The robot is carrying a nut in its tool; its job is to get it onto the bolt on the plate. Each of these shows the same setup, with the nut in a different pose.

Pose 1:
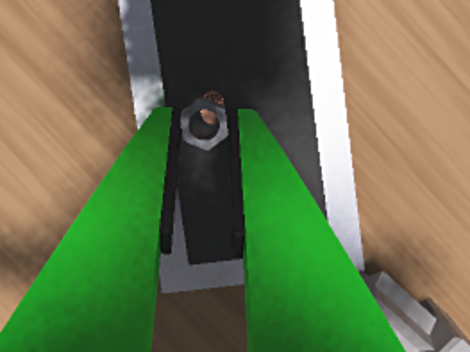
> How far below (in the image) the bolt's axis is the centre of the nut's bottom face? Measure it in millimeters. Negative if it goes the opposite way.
+0.2
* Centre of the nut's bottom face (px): (205, 120)
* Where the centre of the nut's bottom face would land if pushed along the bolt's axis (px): (205, 113)

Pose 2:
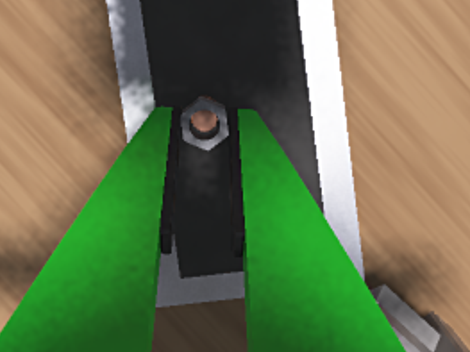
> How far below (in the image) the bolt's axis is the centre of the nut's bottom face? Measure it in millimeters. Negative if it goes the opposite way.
0.0
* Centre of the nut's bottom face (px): (204, 120)
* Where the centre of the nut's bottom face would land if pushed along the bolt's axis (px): (204, 119)

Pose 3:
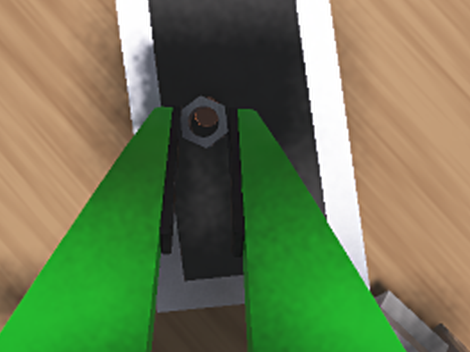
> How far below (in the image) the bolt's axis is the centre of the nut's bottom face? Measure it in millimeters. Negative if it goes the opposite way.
+1.2
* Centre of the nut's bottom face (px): (205, 123)
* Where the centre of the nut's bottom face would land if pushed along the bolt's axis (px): (207, 119)

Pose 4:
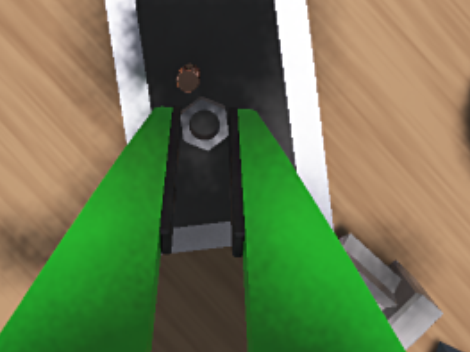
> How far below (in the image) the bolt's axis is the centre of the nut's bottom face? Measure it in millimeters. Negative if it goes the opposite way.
+6.5
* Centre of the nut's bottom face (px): (204, 120)
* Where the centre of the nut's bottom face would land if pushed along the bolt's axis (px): (204, 106)

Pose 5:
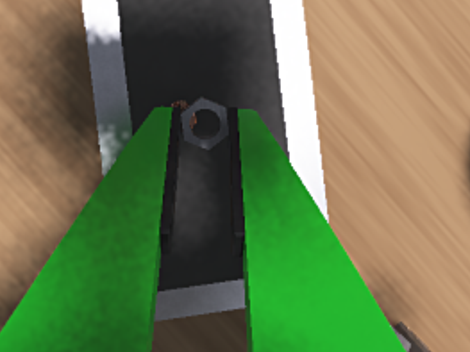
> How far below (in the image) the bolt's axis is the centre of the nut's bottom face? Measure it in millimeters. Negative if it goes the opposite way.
+0.2
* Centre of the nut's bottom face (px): (204, 121)
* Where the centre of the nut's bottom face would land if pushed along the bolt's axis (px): (203, 120)

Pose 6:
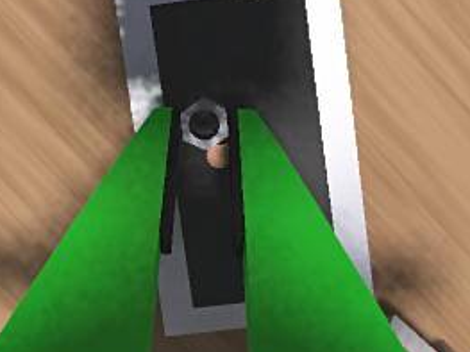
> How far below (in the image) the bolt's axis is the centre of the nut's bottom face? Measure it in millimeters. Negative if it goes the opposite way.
-8.6
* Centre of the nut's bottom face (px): (205, 120)
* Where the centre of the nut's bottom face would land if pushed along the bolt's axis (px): (205, 118)

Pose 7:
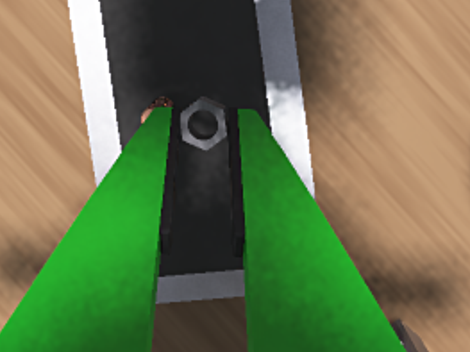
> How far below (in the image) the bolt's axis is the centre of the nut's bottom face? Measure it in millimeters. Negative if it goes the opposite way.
-0.4
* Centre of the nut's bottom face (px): (206, 120)
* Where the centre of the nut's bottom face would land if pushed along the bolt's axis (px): (206, 119)

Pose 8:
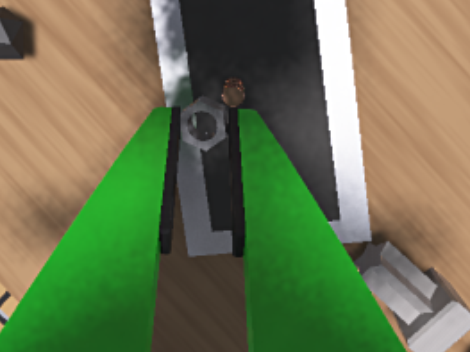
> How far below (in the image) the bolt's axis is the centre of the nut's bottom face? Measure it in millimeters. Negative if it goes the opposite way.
+0.5
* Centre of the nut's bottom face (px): (206, 119)
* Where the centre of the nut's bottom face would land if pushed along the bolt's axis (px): (211, 98)
